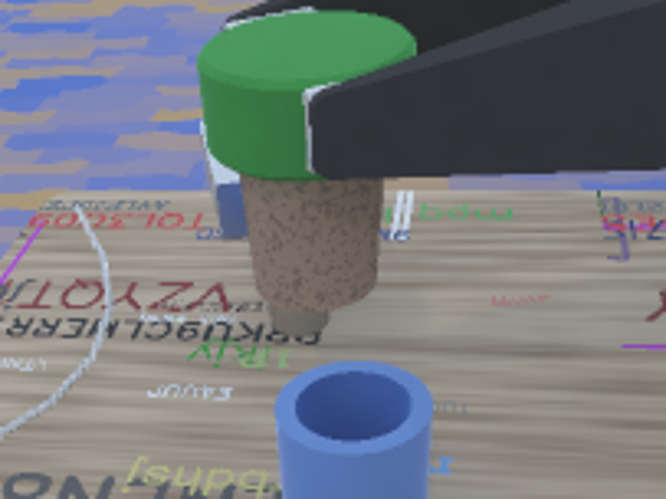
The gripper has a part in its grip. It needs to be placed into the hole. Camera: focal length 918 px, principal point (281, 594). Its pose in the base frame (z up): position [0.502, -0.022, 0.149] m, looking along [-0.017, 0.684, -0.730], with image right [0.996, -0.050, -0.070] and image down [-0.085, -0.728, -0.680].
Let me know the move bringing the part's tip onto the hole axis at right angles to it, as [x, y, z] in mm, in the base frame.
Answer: [6.3, 0.9, 0.0]
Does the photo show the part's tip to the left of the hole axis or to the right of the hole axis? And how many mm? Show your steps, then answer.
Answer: Lower end at (316, 280), hole at (353, 404)
Gap along the axis ≈ 27.9 mm
Pushed straight in, it lands at (322, 410)
Its miss has a component of 31.3 px to the left
Scale that way ≈ 5.01 px/mm
Offset = 31.3 / 5.01 = 6.2 mm
Answer: left, 6.2 mm
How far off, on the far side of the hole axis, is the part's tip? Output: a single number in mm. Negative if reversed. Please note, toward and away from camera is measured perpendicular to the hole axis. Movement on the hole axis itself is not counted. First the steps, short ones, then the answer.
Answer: Lower end at (316, 280), hole at (353, 404)
Gap along the axis ≈ 27.9 mm
Pushed straight in, it lands at (322, 410)
Its miss has a component of 4.1 px nearer to the camera
Scale that way ≈ 2.97 px/mm
Offset = 4.1 / 2.97 = 1.4 mm
Answer: -1.4
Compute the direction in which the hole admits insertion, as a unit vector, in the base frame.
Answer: [0.00, 0.00, -1.00]
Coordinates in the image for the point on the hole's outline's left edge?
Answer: (294, 407)
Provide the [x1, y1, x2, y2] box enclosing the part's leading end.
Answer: [256, 251, 376, 311]
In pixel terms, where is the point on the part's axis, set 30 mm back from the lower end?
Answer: (307, 98)
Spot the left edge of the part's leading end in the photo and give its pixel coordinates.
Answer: (256, 283)
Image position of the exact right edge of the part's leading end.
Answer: (376, 277)
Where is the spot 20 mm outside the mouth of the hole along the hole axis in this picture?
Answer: (351, 314)
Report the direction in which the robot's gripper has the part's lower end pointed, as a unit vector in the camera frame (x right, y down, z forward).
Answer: [0.07, 0.68, 0.73]
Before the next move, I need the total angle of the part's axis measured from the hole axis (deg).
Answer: 0°
